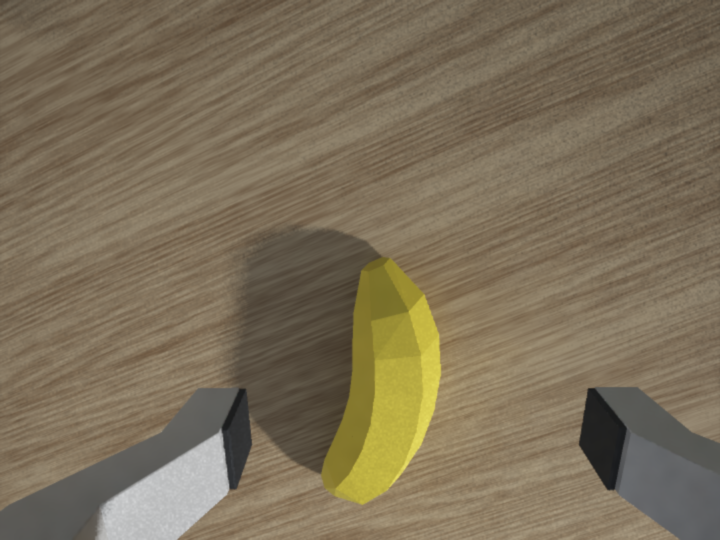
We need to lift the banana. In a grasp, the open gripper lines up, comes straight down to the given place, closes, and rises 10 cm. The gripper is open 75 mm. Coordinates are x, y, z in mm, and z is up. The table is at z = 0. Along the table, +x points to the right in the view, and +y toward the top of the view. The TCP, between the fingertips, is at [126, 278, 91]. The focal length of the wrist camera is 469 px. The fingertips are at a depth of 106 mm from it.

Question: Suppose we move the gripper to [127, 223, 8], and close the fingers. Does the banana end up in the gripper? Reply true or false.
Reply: true

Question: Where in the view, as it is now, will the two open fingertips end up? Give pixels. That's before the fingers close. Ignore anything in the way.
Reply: [306, 405] and [481, 404]

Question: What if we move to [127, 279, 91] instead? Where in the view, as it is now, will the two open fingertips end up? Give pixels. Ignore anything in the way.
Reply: [250, 412] and [584, 412]

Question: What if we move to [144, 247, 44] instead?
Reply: [341, 407] and [562, 407]

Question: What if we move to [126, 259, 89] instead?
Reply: [258, 474] and [565, 474]

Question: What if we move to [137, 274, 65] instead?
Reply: [309, 369] and [577, 368]

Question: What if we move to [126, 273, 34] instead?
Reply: [290, 326] and [508, 325]

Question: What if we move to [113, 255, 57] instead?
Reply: [240, 407] and [480, 407]

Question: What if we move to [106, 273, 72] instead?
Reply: [194, 388] and [472, 387]
